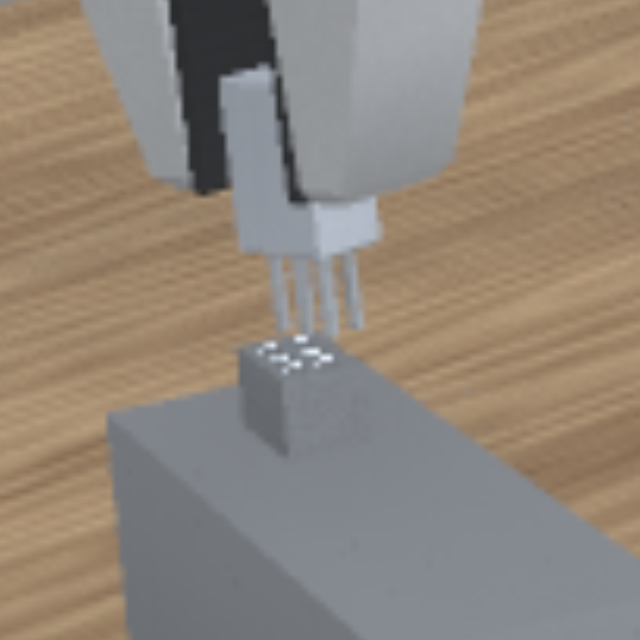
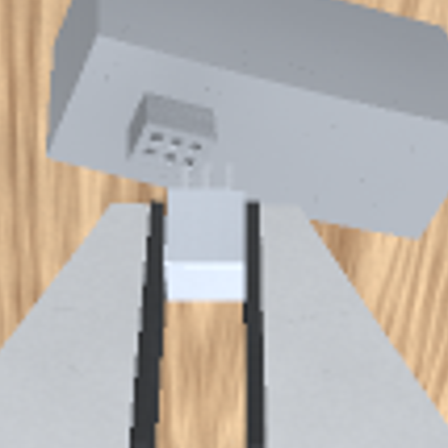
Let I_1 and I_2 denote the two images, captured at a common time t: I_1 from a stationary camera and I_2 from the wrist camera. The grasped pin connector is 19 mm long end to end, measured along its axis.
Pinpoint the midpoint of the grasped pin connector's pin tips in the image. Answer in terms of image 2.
(207, 174)
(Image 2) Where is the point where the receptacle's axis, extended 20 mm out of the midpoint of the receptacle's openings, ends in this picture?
(181, 267)
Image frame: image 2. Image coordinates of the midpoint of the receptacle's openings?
(172, 150)
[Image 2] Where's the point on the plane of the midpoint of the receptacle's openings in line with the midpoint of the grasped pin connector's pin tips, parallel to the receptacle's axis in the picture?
(205, 157)
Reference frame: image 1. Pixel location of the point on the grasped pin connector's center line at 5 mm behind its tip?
(311, 262)
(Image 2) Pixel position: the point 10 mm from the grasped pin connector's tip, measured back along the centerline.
(205, 229)
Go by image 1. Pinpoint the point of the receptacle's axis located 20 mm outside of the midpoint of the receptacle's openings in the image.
(276, 93)
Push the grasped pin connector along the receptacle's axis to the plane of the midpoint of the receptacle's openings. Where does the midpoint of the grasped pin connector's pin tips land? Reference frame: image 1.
(323, 370)
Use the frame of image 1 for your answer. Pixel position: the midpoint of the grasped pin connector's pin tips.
(320, 329)
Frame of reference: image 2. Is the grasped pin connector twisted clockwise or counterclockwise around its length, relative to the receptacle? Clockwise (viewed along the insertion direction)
Counterclockwise
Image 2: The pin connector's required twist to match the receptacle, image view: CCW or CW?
CW
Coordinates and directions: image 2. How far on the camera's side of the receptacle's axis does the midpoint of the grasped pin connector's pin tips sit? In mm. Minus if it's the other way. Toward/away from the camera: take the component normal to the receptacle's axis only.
-2
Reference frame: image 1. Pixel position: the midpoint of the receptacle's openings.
(299, 355)
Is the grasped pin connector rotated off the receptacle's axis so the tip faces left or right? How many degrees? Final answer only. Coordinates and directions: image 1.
2° right
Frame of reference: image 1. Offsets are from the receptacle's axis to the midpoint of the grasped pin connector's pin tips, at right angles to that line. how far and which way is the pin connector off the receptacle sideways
2 mm right
